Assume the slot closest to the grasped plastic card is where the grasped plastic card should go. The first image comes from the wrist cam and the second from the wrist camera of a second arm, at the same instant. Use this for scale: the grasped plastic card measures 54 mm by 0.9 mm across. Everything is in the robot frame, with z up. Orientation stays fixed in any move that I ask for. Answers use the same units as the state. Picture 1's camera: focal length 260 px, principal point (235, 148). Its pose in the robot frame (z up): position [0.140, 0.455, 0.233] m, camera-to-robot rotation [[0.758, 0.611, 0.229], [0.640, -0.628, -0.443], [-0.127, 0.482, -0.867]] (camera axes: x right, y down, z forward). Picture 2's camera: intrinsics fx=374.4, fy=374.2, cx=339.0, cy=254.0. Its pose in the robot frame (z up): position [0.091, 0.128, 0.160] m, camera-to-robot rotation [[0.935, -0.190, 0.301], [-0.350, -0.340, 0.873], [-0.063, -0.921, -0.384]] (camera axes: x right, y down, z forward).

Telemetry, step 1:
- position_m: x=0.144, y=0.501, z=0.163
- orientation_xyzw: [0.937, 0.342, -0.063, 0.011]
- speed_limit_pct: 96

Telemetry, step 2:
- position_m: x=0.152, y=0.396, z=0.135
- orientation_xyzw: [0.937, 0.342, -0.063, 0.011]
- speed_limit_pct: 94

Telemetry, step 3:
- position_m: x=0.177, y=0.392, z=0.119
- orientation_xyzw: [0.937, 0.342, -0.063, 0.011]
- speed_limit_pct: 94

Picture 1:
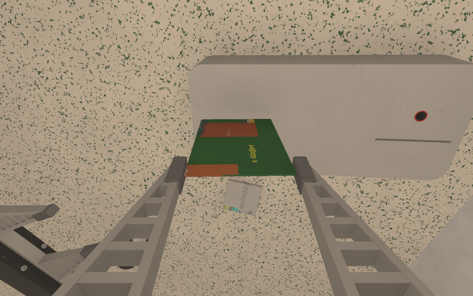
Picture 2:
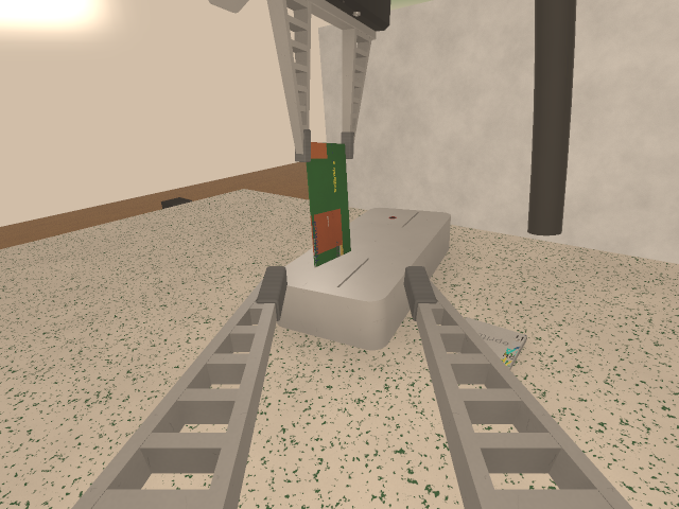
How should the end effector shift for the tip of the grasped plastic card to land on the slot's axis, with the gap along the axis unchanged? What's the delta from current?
x=0.012, y=-0.012, z=0.000
